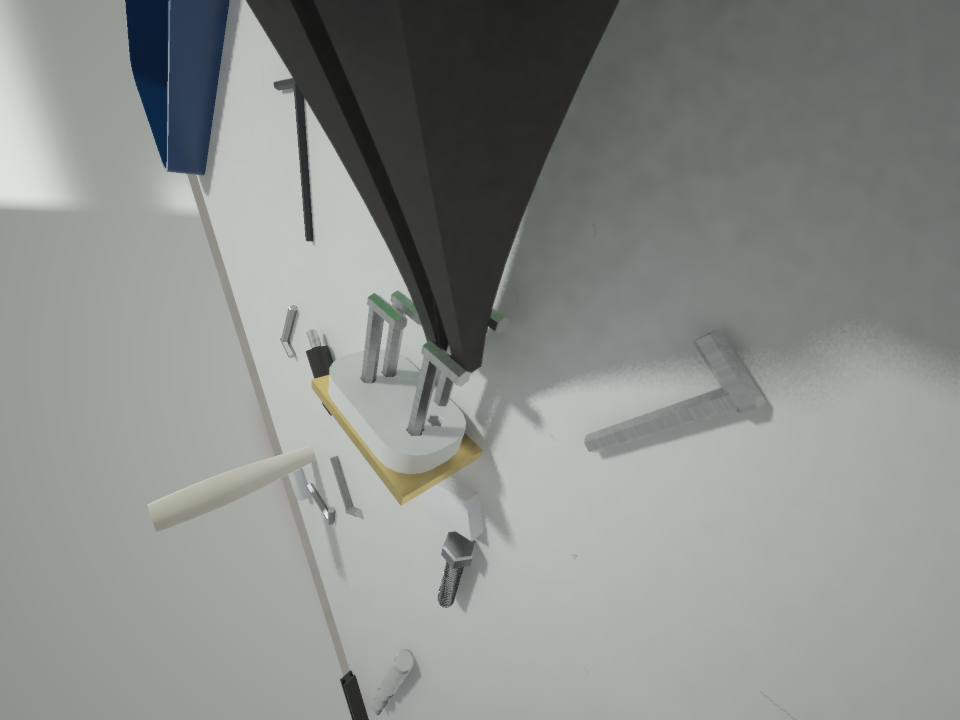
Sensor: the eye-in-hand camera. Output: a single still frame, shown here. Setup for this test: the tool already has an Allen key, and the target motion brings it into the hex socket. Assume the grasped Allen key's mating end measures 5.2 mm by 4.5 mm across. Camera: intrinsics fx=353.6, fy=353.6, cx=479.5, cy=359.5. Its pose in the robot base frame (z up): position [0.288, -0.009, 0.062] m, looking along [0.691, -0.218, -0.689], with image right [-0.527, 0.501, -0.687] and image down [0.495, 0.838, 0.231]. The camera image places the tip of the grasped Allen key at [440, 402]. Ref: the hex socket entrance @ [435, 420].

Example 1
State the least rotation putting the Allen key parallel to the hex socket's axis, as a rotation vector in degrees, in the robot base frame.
[0, 0, 0]
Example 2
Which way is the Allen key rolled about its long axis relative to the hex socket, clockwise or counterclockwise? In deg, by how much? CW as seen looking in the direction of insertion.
0°
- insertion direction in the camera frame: [-0.26, 0.80, 0.53]
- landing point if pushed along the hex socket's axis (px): [435, 420]
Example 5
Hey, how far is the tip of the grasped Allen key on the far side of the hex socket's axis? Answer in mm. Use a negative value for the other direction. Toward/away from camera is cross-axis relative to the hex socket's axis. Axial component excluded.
0.0
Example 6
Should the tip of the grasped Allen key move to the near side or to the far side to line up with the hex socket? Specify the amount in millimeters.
0.0 mm
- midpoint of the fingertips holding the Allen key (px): [453, 356]
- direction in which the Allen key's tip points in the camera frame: [-0.27, 0.81, 0.53]
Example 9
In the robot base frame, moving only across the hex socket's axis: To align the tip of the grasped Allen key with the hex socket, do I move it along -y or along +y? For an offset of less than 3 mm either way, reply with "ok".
ok
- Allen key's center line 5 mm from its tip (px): [444, 390]
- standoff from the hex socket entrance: 8.4 mm
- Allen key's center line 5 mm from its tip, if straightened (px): [444, 390]
